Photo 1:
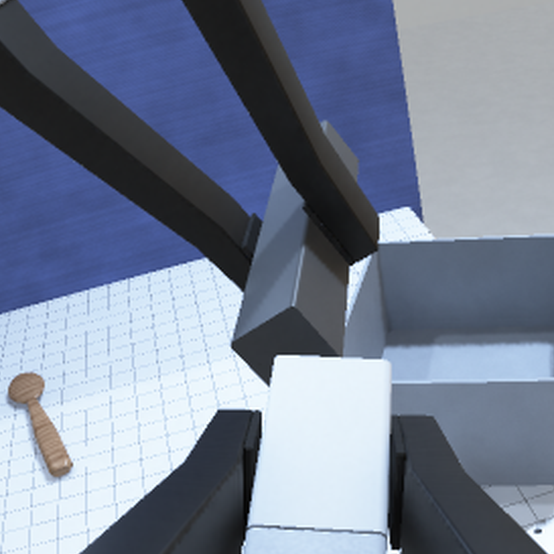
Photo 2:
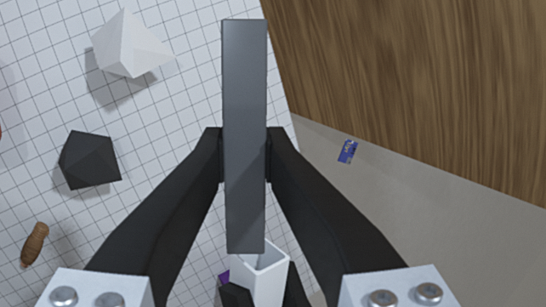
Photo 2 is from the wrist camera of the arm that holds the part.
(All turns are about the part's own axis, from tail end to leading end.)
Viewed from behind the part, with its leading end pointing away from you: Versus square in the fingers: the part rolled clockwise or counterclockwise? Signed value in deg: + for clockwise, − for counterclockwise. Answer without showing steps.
0
